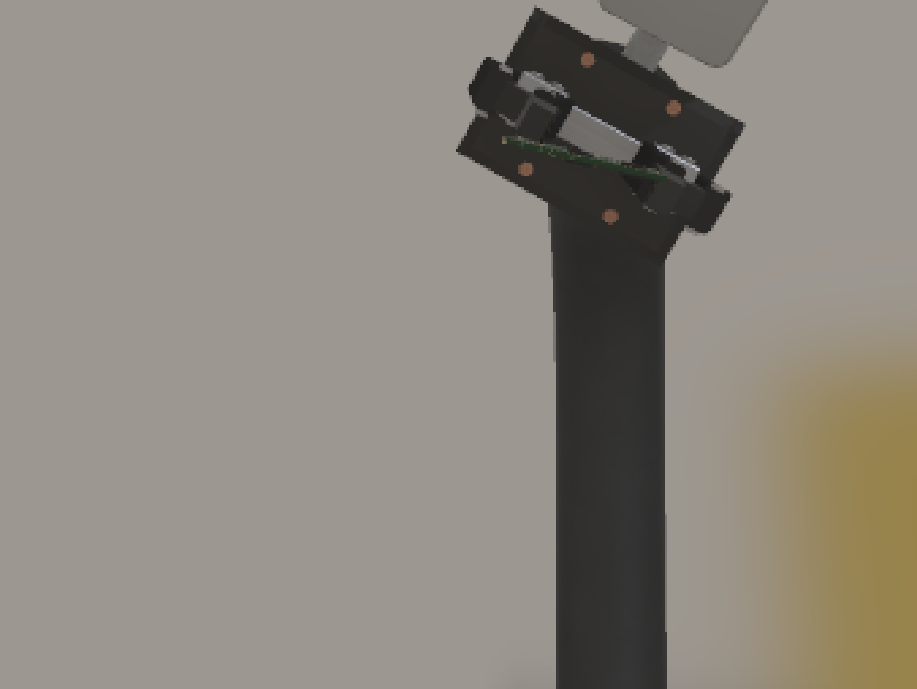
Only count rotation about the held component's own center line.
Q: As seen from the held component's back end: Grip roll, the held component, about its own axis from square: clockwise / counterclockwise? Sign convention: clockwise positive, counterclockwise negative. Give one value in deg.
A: 16
